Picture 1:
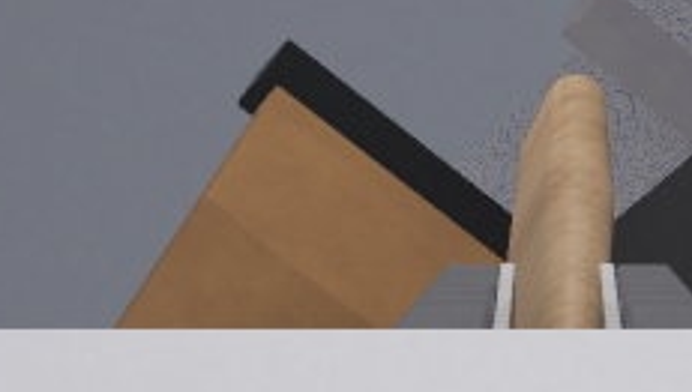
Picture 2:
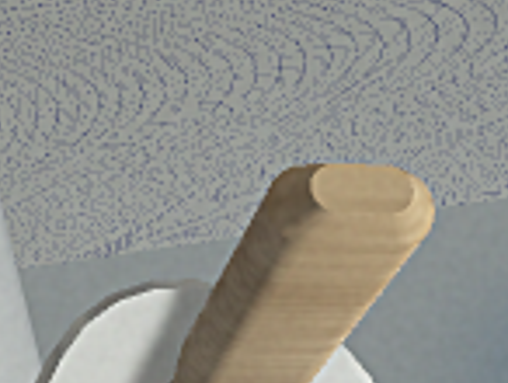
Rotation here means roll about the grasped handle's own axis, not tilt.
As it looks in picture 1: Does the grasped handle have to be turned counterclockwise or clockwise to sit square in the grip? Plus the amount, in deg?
25 deg counterclockwise
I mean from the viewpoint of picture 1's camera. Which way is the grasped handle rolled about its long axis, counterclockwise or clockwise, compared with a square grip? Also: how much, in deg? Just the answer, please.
25 deg clockwise
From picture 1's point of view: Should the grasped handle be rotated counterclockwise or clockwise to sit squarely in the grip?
Counterclockwise
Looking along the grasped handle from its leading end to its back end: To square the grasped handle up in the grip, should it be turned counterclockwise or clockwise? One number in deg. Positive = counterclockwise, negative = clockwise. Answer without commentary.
-25
